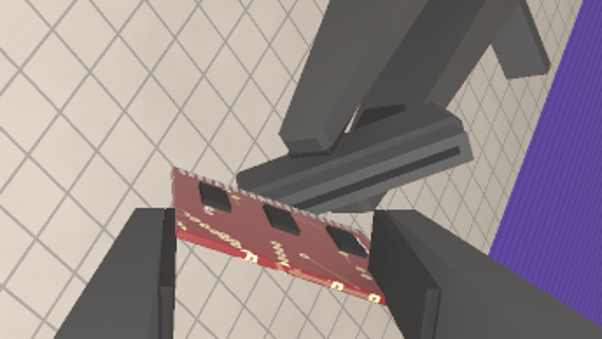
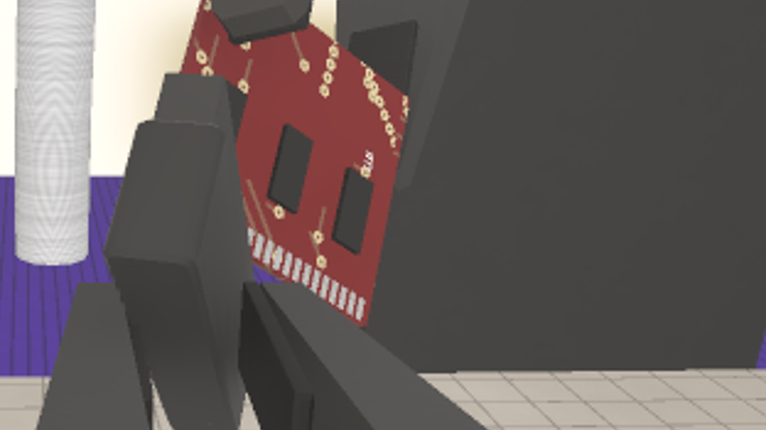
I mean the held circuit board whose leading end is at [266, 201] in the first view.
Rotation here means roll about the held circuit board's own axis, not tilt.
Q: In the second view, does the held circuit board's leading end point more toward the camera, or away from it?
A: toward
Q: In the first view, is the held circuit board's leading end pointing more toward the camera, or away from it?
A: away
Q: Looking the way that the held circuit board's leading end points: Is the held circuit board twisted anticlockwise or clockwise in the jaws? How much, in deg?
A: 19.4° clockwise
